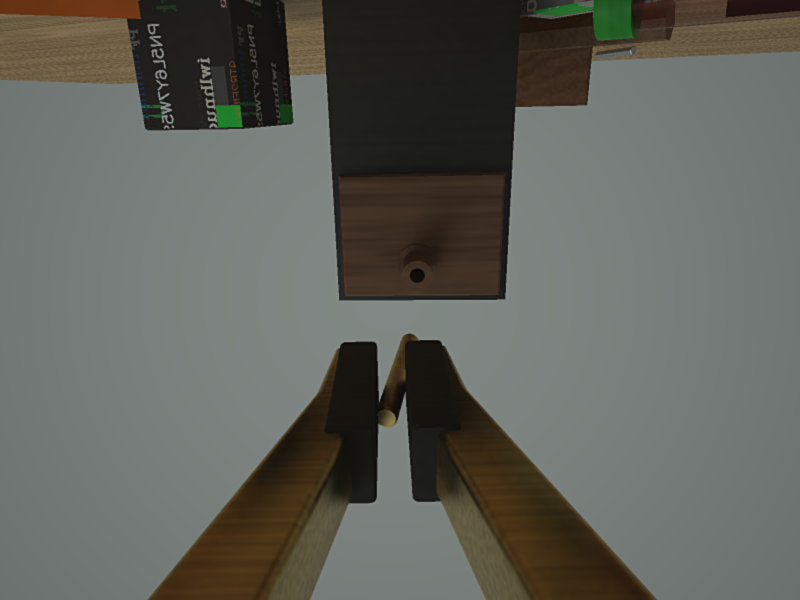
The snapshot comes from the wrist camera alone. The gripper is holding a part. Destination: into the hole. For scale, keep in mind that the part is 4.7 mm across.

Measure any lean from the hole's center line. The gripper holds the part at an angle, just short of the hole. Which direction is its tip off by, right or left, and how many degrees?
Right, 6.9 degrees
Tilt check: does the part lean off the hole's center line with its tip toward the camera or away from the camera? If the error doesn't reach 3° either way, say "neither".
neither
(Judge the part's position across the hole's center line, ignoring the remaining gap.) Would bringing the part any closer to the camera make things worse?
No
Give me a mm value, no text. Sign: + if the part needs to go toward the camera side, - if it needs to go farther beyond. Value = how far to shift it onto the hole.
4.8
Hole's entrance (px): [417, 275]
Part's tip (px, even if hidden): [410, 341]
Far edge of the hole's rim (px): [417, 283]
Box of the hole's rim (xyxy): [409, 268, 424, 282]
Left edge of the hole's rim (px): [409, 275]
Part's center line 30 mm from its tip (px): [392, 398]
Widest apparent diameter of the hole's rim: 15 px
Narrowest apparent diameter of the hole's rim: 15 px
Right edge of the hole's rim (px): [424, 275]
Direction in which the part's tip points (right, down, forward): [0.17, -0.33, 0.93]
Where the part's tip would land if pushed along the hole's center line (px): [411, 289]
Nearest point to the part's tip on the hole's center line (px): [418, 324]
